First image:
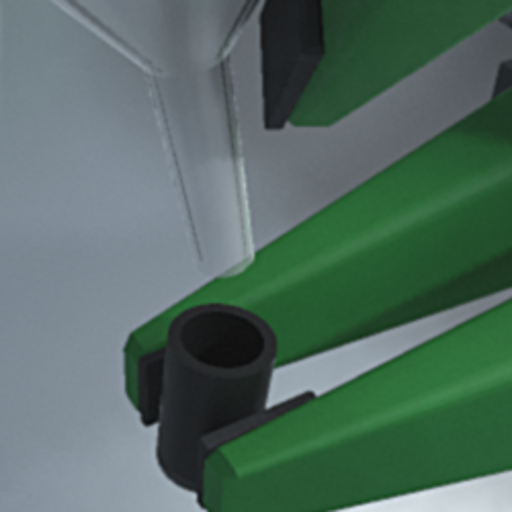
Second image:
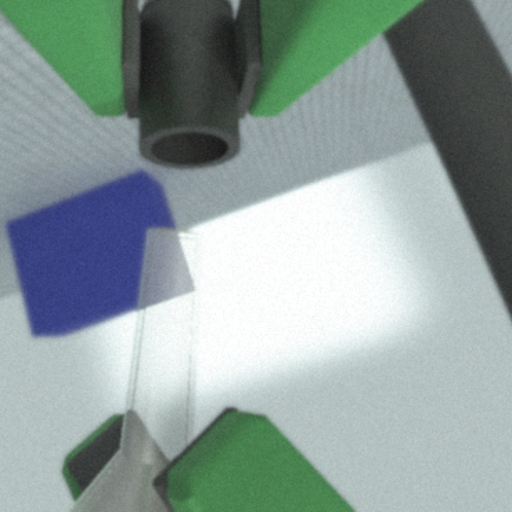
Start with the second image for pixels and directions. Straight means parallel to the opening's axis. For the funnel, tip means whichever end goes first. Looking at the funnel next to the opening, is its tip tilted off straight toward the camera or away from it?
Its tip is tilted off toward the camera.
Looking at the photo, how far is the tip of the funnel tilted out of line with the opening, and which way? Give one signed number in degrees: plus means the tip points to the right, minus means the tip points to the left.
6°
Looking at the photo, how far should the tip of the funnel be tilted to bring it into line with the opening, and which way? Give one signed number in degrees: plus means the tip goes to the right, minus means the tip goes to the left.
-6°
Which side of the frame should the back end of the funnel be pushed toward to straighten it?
Right
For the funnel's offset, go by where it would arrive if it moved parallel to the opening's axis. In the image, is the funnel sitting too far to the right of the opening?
No
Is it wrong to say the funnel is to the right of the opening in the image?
Yes
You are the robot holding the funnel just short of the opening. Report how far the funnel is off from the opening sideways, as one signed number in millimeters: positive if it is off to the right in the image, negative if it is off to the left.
-2 mm
